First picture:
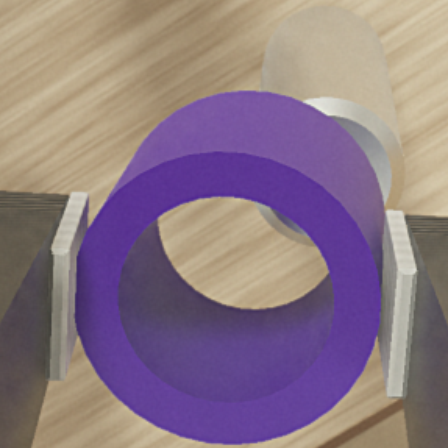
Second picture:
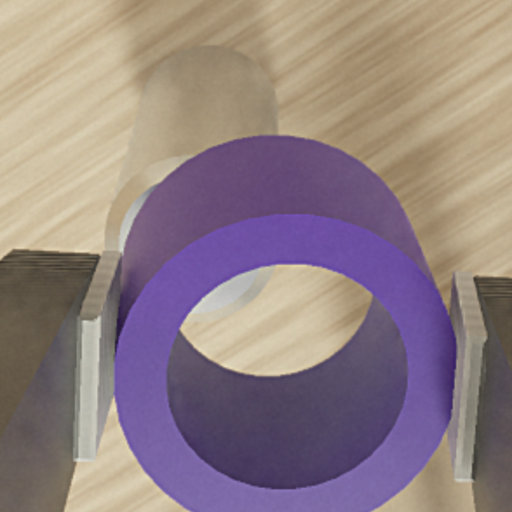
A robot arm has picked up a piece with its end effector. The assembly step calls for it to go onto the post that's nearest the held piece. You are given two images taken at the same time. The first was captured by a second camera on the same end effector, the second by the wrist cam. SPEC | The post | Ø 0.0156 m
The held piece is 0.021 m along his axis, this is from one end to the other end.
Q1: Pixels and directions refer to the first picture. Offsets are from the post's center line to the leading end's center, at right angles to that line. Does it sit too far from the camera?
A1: Yes.

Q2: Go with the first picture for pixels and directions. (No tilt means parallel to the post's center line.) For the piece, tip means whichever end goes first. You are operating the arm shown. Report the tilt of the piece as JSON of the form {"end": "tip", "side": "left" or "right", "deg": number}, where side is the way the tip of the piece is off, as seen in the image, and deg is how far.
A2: {"end": "tip", "side": "right", "deg": 3}

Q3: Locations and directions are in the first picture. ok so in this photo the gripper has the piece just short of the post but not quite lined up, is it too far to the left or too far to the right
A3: too far to the left

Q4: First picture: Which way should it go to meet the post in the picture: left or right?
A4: Right

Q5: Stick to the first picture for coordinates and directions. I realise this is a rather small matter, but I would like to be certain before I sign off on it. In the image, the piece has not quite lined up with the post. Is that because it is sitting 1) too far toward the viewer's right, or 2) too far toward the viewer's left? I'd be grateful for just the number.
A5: 2
